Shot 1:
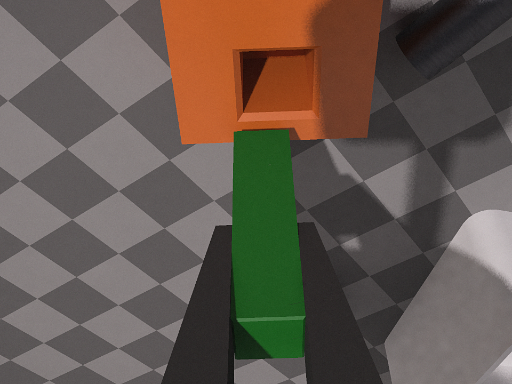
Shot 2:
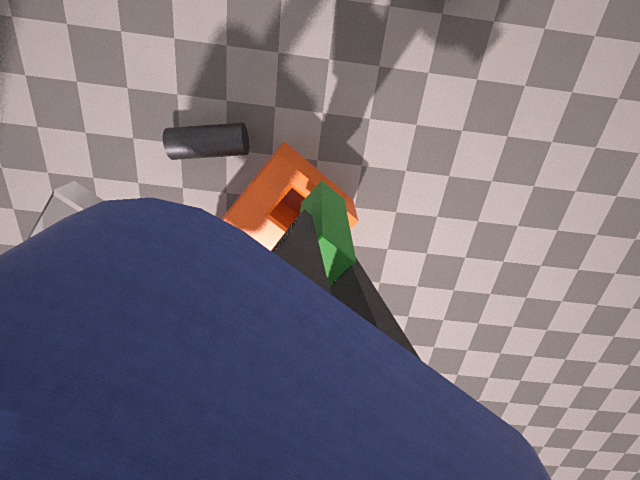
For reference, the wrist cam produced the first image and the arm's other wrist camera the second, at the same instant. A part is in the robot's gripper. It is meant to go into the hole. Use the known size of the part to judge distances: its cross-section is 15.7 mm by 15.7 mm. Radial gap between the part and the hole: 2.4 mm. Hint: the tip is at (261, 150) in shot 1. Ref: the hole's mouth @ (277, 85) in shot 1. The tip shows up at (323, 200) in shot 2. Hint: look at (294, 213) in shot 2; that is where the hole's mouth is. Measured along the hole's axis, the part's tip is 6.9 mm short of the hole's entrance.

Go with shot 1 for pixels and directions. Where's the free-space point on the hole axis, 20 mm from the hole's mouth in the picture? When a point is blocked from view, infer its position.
(280, 128)
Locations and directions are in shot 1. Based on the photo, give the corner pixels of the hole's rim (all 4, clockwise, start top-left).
(239, 55), (315, 52), (312, 114), (243, 116)
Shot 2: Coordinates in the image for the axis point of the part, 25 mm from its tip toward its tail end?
(323, 219)
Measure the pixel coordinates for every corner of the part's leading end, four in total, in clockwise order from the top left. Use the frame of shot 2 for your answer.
(321, 181), (343, 199), (324, 219), (303, 201)
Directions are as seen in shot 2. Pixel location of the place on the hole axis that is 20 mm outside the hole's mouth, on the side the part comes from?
(291, 228)
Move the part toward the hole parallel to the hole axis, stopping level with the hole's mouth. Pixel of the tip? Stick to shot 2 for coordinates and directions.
(323, 196)
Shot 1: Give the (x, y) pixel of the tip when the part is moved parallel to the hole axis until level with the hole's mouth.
(261, 136)
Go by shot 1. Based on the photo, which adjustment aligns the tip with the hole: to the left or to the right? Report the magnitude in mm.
5.5 mm right
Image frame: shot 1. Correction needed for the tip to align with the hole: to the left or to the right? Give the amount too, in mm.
5.5 mm right
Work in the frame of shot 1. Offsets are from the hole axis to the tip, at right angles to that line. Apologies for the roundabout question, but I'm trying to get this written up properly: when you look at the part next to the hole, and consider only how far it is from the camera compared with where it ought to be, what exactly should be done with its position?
Move it closer to the camera
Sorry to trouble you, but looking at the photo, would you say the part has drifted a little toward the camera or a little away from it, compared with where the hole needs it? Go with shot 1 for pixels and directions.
away
